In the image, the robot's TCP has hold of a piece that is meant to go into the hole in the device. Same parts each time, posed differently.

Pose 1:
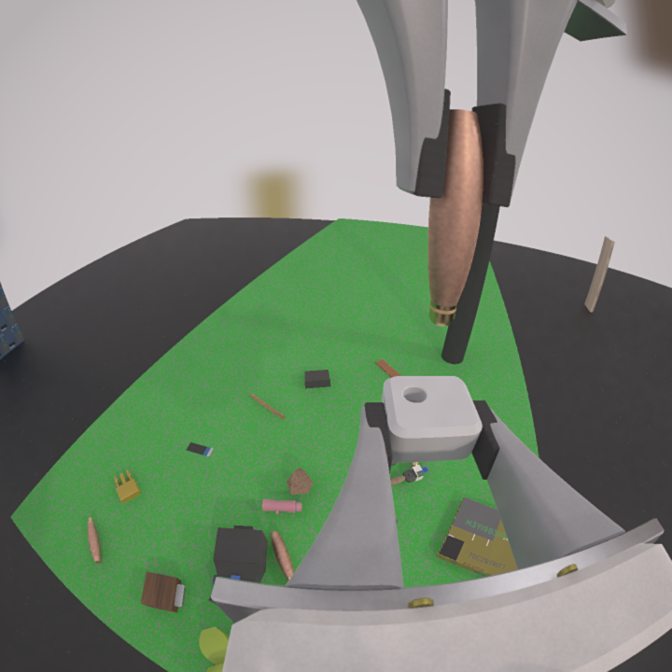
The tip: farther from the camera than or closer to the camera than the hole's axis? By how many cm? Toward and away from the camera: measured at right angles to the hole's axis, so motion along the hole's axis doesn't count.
0.23 cm farther

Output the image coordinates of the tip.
(440, 320)

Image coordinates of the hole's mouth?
(415, 393)

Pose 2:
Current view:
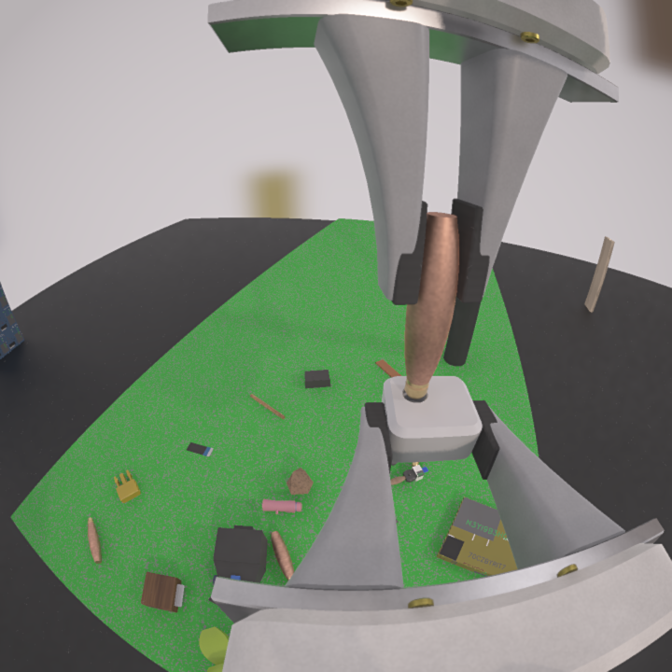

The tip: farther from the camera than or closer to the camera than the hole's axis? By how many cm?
0.00 cm

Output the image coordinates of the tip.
(415, 393)

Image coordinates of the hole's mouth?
(415, 393)

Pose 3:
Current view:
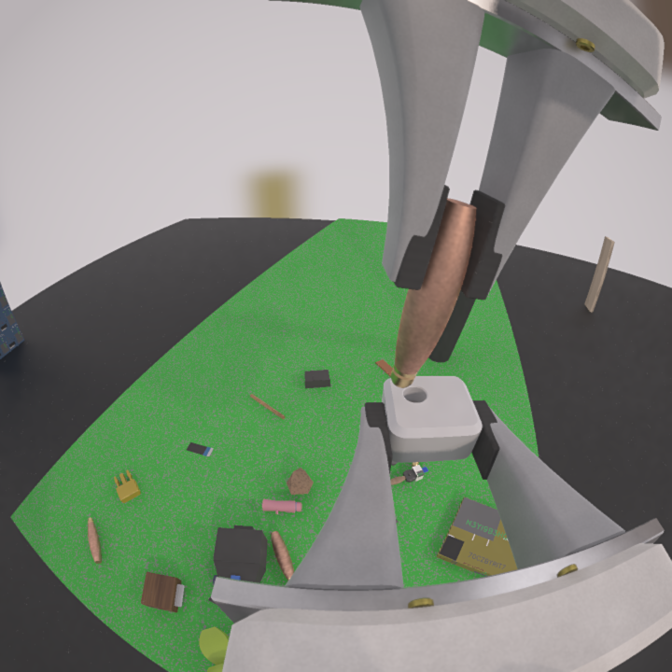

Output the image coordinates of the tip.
(400, 381)

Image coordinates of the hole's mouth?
(415, 393)

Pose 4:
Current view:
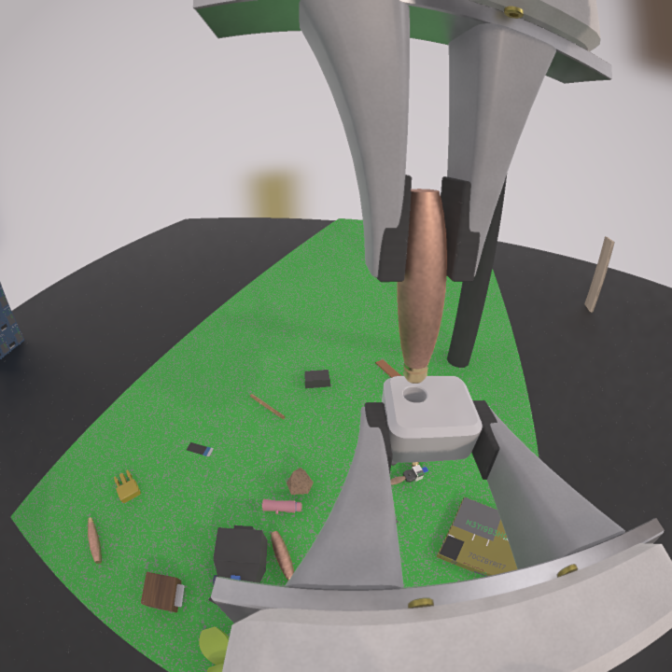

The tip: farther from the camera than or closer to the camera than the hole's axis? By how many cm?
0.06 cm farther

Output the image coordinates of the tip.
(414, 377)

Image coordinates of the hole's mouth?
(415, 393)

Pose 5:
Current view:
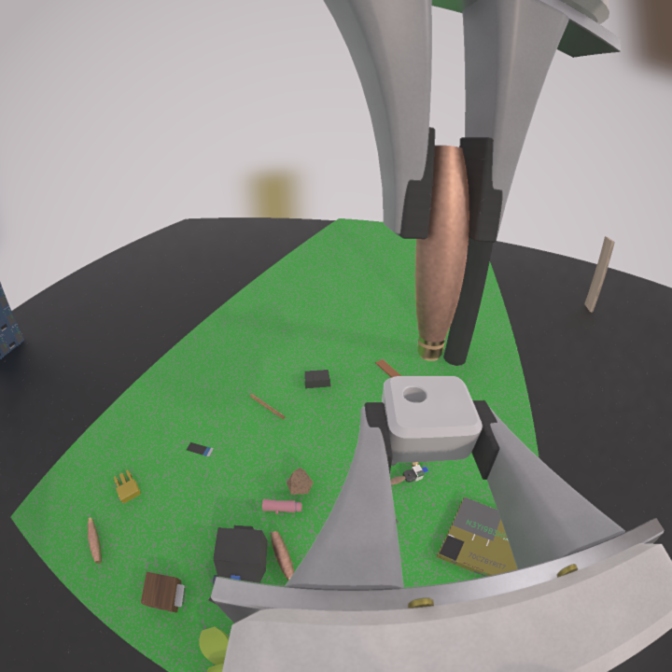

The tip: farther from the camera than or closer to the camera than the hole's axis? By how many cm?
0.29 cm closer

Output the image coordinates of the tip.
(429, 355)

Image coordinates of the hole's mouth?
(415, 393)

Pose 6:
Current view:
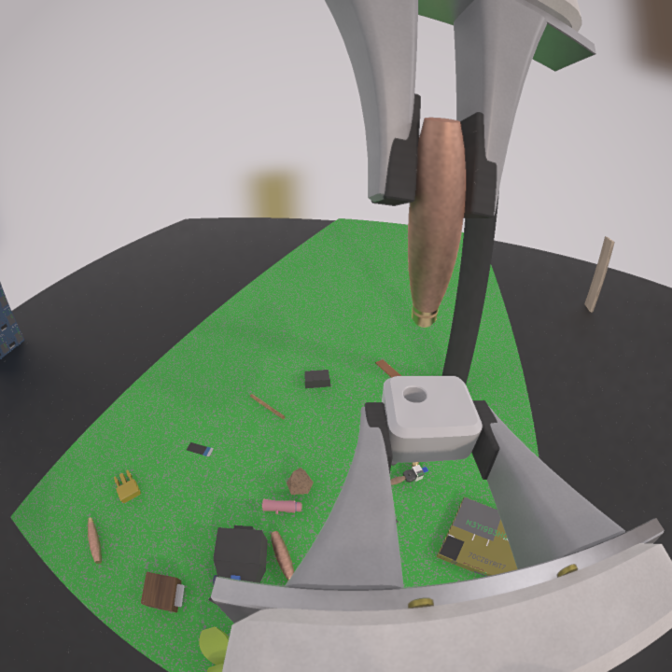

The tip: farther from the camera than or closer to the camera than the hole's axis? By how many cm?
0.53 cm farther

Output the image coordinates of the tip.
(423, 320)

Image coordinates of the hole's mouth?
(415, 393)

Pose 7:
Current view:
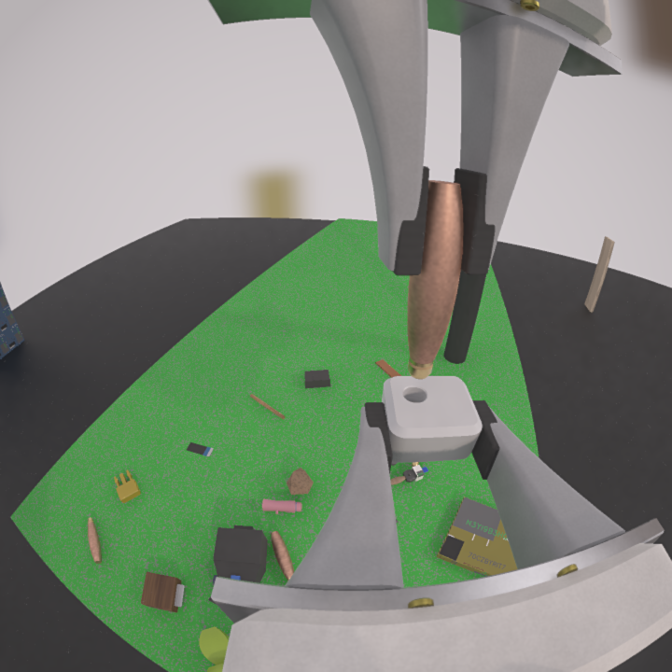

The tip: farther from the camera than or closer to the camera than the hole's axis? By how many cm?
0.00 cm

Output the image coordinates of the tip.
(418, 373)

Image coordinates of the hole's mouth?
(415, 393)

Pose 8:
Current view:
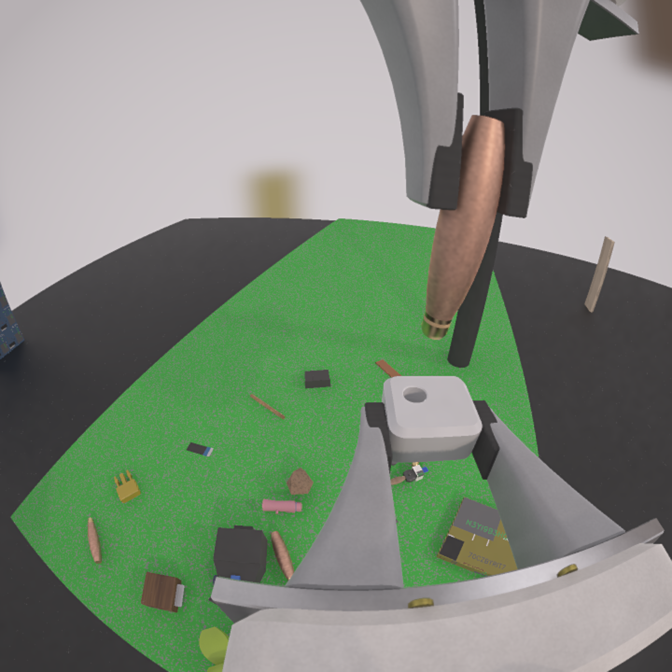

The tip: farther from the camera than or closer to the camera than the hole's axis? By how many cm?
0.39 cm closer

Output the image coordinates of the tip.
(432, 333)

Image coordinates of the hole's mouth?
(415, 393)
